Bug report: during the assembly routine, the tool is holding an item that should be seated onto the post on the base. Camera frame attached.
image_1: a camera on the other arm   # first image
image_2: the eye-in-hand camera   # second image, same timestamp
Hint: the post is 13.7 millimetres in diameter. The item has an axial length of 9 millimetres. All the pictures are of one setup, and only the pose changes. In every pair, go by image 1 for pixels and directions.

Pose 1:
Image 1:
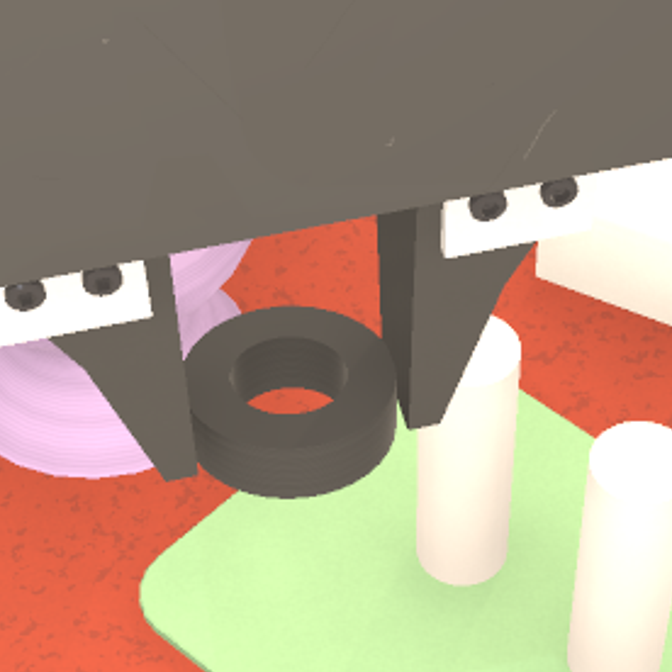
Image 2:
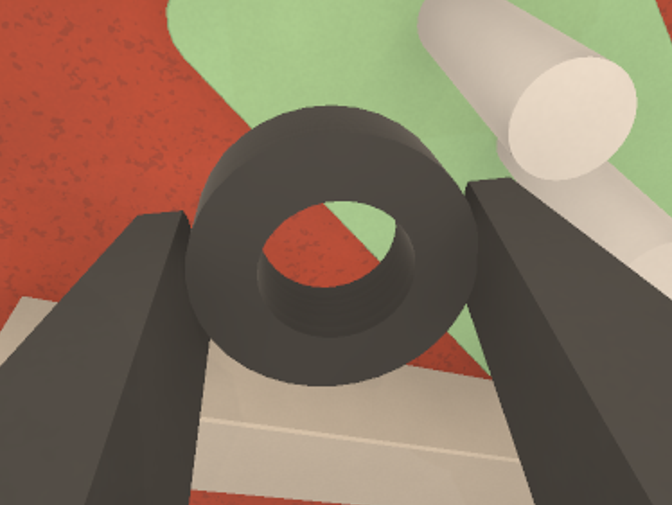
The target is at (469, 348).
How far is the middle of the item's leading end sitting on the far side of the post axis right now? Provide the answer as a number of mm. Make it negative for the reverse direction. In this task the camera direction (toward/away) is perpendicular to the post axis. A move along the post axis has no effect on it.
-15
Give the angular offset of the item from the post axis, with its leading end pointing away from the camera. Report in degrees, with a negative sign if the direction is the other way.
-7
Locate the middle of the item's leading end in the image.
(291, 426)
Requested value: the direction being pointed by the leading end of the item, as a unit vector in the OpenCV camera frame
[-0.03, 0.71, 0.71]
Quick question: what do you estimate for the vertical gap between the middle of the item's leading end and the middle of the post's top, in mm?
2 mm

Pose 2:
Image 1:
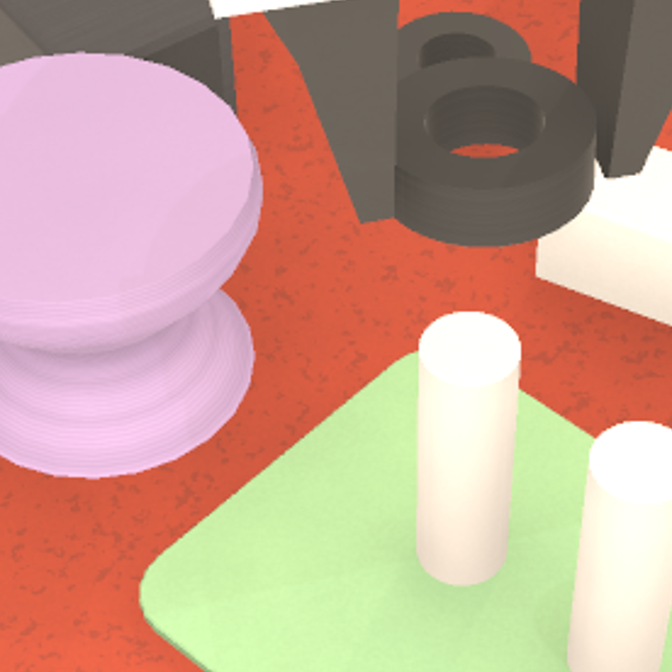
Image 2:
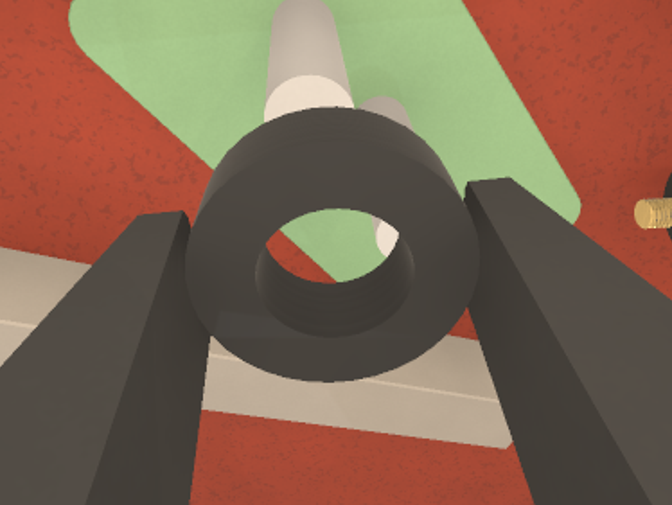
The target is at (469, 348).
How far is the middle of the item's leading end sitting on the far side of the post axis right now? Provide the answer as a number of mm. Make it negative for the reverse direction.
+2
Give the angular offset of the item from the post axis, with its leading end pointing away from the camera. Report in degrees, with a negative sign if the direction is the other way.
-5
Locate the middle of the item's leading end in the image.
(485, 179)
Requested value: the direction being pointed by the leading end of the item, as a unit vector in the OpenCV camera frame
[0.01, 0.69, 0.72]
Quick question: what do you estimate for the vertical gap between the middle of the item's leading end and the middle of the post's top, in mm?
29 mm

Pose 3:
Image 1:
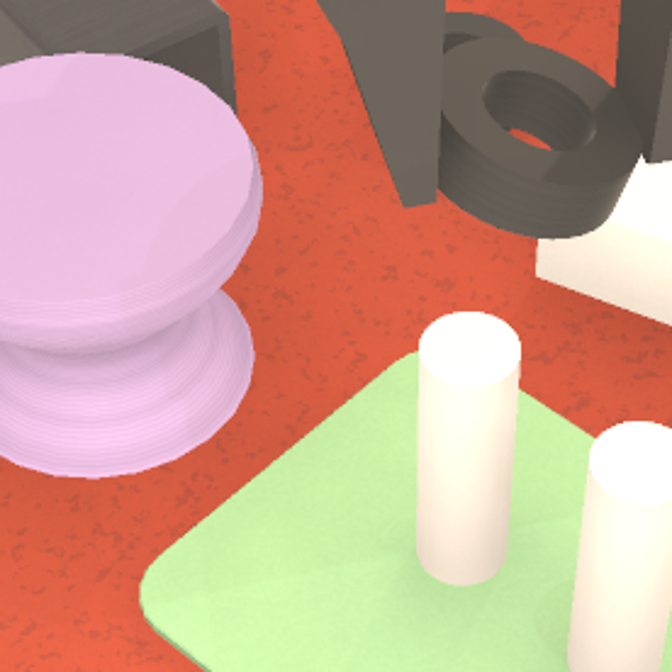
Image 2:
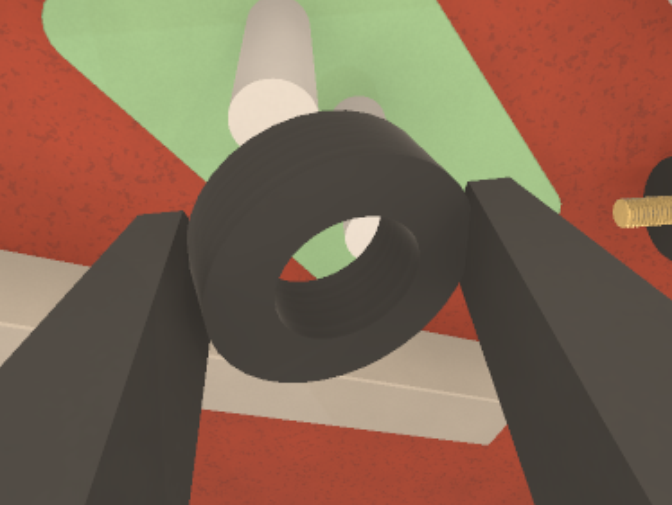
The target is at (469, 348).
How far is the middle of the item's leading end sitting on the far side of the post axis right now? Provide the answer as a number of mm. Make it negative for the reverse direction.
+4
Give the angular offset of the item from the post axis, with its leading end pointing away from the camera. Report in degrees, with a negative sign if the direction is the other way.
-5
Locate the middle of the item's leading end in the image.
(514, 164)
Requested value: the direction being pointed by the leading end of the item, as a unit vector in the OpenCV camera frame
[-0.32, 0.64, 0.70]
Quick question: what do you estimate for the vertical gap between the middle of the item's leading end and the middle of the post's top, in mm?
30 mm
